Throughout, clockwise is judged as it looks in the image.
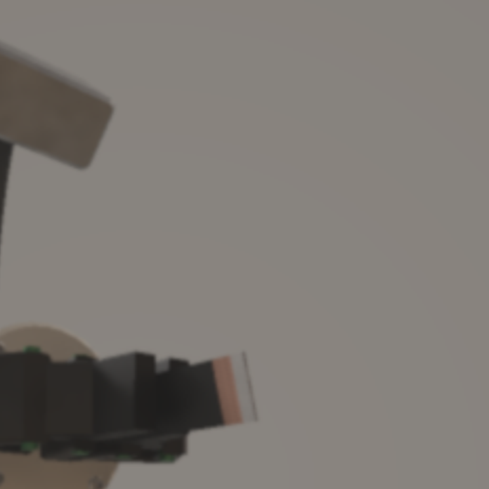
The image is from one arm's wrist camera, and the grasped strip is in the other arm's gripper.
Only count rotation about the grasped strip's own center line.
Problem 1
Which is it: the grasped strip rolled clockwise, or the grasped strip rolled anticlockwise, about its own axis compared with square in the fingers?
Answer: anticlockwise
